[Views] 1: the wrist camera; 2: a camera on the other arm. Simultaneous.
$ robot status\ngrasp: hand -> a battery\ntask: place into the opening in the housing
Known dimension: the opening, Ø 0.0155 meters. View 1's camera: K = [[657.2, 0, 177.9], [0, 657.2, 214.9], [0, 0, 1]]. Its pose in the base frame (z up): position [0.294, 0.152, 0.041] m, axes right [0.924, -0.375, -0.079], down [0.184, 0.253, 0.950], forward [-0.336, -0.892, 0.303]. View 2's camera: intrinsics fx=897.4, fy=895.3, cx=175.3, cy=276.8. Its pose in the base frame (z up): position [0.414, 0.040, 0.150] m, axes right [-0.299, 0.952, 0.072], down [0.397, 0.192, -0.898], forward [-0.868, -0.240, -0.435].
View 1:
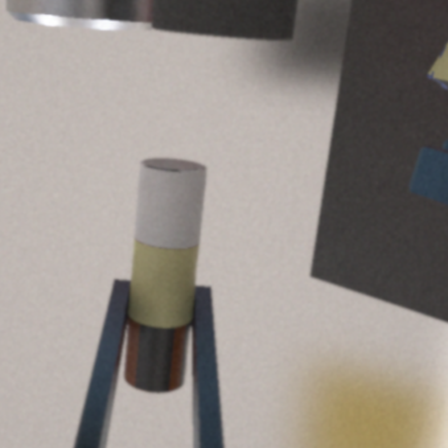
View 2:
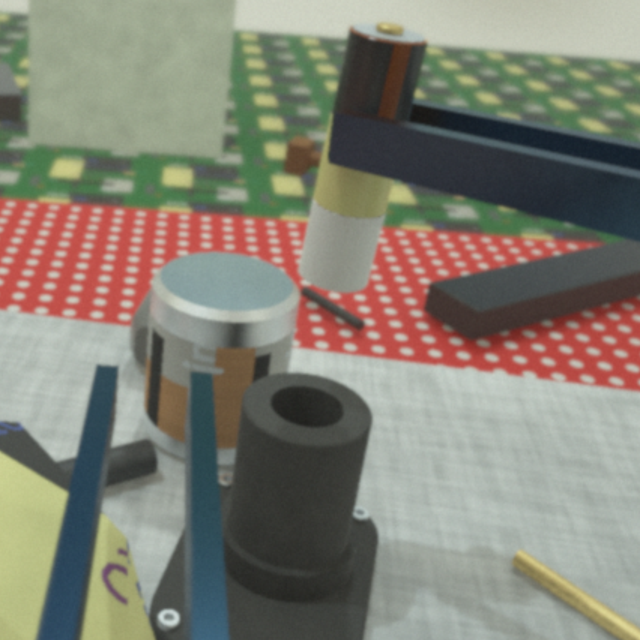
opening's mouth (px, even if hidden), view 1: [221, 34]
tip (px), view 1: [173, 163]
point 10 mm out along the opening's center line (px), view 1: [216, 86]
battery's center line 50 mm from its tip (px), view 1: [154, 378]
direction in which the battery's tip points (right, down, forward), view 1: [0.09, -0.96, -0.25]
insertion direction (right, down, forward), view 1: [0.08, -0.95, -0.30]
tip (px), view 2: [332, 277]
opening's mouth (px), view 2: [307, 406]
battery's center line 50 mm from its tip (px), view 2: [389, 32]
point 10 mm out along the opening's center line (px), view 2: [313, 365]
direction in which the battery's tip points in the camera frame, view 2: [-0.12, 0.88, 0.46]
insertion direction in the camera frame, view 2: [-0.07, 0.90, 0.43]
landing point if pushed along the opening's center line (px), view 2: [314, 387]
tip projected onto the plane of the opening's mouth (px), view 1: [184, 31]
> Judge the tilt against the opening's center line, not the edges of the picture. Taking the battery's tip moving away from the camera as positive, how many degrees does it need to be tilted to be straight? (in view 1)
-3.3°
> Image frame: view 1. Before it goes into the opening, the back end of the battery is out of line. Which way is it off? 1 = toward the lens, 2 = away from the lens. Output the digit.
1
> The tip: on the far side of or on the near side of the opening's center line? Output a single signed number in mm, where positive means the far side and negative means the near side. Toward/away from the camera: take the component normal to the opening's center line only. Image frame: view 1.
2.4
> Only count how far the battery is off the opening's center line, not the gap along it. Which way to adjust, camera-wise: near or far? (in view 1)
Near.
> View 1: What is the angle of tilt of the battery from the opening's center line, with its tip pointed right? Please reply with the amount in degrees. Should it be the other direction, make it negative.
0.5
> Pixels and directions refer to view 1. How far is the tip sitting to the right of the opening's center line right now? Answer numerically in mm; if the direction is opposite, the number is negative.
-7.4
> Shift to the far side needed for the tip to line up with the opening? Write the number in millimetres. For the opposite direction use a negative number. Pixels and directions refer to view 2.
-7.7
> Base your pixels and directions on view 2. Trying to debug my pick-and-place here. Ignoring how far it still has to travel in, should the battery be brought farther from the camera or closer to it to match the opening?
Closer
